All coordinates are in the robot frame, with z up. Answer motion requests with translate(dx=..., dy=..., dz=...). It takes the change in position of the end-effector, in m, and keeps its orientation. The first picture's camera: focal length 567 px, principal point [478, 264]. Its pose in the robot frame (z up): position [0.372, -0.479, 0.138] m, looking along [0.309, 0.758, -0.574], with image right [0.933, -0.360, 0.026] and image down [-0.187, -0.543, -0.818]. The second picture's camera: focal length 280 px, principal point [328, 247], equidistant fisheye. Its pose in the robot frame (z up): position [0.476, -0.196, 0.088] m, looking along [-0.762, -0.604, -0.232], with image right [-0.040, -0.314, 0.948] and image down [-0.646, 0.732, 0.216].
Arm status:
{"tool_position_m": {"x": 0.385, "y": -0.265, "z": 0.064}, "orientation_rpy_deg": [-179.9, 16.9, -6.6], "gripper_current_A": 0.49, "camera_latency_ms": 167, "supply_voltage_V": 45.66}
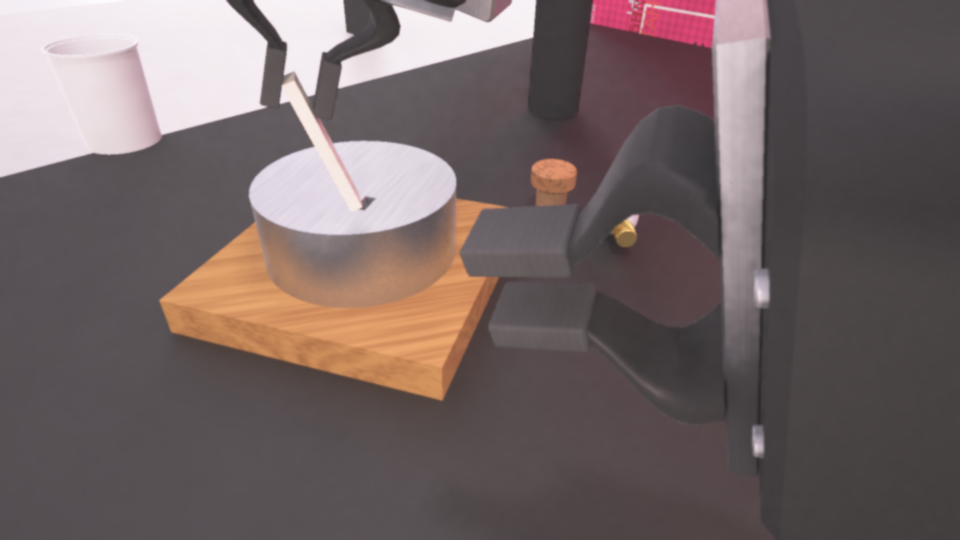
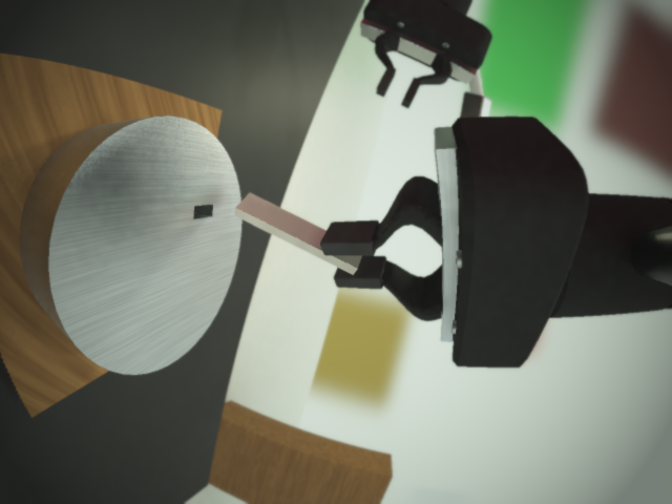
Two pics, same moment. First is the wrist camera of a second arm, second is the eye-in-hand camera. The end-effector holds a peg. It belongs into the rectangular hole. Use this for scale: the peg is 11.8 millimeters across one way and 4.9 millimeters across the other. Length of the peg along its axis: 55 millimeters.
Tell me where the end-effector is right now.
{"x": 0.385, "y": -0.265, "z": 0.064}

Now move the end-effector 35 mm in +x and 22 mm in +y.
translate(dx=0.035, dy=0.022, dz=0.000)

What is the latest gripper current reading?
0.49 A
